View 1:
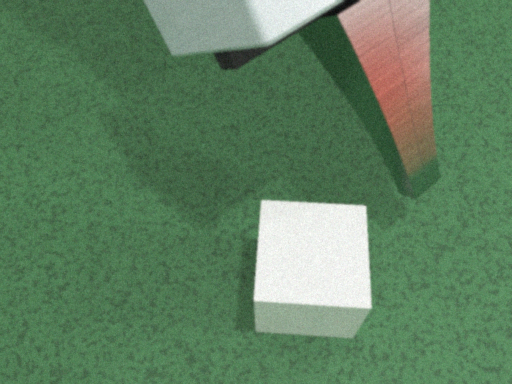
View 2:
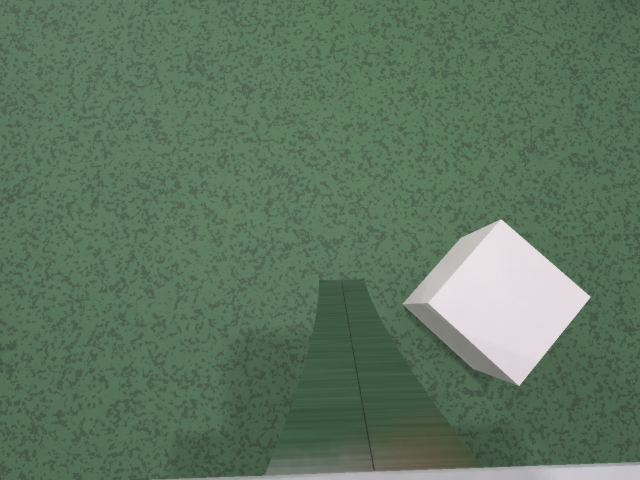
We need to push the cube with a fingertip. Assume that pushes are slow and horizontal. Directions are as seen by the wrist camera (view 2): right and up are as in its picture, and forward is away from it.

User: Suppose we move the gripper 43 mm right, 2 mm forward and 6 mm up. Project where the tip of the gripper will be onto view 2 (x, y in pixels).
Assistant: (473, 268)

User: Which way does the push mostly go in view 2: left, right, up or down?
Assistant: right

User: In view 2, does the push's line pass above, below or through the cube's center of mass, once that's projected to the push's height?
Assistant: Above it

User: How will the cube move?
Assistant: It slides, and turns clockwise by about 10° (seen from above).

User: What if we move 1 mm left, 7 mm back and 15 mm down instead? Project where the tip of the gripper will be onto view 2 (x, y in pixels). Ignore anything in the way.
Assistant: (340, 339)
